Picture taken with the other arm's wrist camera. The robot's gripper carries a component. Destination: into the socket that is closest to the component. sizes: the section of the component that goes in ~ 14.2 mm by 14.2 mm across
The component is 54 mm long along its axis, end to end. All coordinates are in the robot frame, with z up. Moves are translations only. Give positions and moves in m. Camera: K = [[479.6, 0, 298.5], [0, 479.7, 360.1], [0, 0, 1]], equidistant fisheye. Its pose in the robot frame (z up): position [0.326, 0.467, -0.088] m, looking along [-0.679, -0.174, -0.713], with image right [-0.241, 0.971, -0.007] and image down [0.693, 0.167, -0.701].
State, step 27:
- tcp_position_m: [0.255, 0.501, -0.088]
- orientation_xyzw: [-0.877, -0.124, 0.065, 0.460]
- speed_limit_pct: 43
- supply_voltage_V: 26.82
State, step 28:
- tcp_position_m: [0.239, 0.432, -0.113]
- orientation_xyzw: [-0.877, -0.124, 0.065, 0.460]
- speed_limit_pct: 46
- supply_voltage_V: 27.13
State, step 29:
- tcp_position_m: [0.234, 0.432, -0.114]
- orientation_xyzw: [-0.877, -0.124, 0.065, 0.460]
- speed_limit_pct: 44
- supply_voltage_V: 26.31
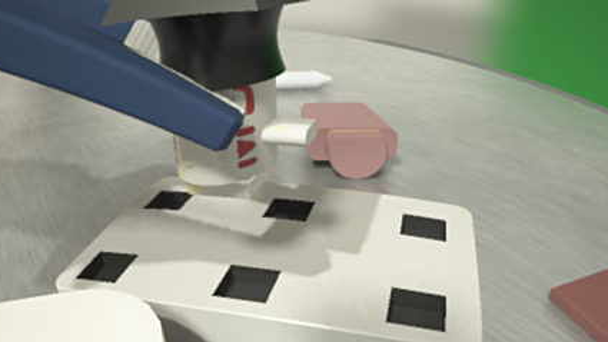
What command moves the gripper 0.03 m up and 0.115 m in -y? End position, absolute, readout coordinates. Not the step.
[0.234, 0.317, -0.084]

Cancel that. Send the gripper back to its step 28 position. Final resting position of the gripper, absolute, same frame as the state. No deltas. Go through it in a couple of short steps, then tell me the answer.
Now at [0.234, 0.432, -0.114]
Move by [0.005, 0.000, 0.001]
x: 0.234 + 0.005 = 0.239
y: 0.432 + 0.000 = 0.432
z: -0.114 + 0.001 = -0.113
Answer: [0.239, 0.432, -0.113]

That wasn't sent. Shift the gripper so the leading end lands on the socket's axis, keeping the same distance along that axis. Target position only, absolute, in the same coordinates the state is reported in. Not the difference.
[0.231, 0.432, -0.114]
